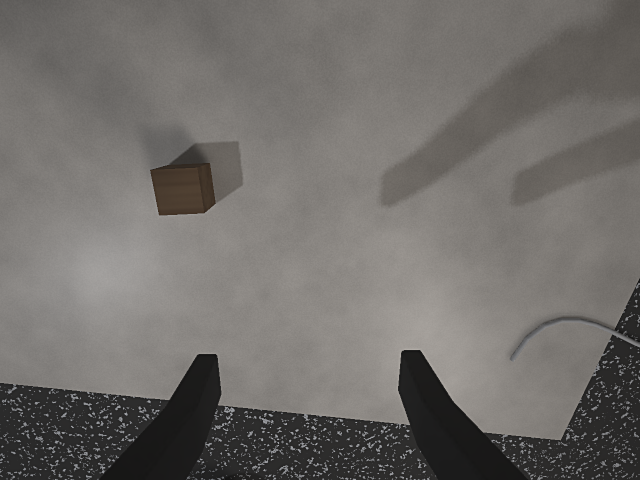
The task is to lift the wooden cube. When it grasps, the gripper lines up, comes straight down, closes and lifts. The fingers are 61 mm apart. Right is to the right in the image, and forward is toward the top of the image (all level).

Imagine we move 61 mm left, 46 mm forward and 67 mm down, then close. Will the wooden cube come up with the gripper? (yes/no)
no
